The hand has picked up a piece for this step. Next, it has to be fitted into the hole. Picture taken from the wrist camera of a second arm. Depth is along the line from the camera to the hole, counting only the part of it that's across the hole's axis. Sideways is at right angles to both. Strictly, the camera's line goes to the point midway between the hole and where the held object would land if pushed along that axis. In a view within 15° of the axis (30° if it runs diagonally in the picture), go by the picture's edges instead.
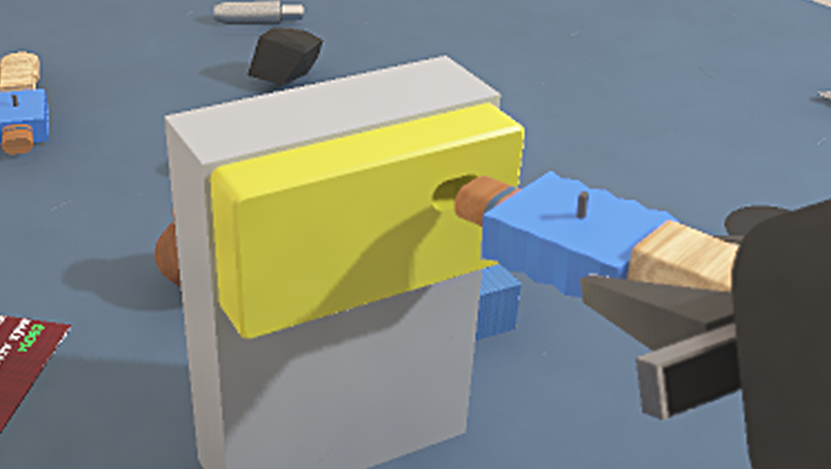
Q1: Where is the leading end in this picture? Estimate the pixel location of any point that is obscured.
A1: (470, 195)
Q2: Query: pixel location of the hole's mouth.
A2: (456, 192)
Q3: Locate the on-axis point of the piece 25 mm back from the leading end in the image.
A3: (556, 229)
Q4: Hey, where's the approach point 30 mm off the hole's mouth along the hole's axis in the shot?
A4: (524, 251)
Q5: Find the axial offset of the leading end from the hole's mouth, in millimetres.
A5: 8 mm
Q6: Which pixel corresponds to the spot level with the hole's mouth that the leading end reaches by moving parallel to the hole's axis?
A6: (454, 181)
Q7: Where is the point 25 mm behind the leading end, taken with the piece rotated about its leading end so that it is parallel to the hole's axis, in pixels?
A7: (528, 246)
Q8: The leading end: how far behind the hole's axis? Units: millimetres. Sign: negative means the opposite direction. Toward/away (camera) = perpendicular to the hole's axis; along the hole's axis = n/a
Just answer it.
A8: -3
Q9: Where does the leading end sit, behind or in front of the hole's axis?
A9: in front
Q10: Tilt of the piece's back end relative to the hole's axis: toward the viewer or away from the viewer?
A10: away
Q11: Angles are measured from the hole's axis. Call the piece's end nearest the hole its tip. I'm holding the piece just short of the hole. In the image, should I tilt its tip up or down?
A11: Up
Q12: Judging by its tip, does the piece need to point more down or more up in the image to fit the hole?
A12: up
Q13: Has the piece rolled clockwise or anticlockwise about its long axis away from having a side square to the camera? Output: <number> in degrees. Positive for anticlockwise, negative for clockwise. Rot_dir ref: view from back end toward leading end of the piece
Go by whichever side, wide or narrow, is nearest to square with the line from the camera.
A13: 34
